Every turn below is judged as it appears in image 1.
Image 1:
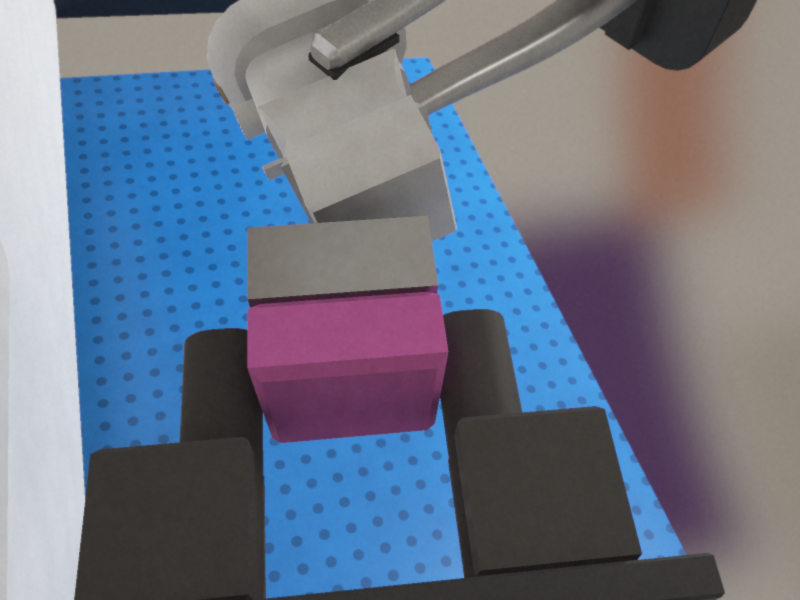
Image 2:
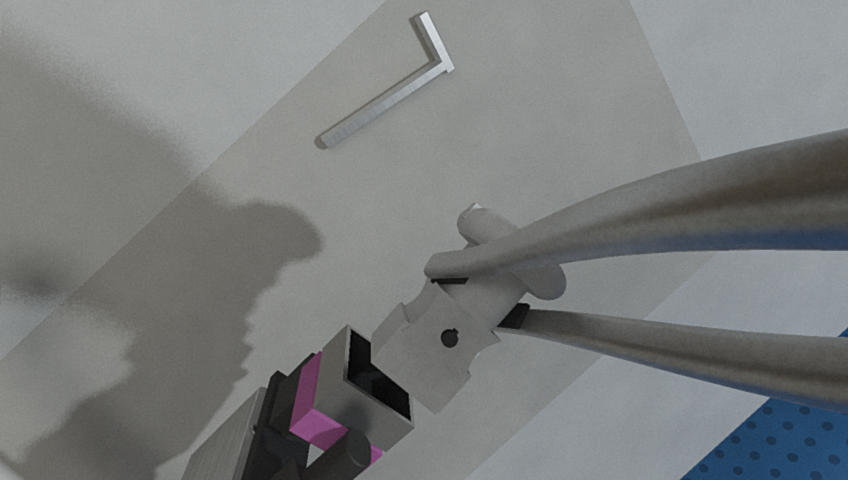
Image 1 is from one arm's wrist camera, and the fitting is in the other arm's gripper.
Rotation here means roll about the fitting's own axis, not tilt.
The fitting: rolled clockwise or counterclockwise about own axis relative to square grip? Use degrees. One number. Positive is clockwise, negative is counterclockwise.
-12
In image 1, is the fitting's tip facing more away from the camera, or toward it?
toward
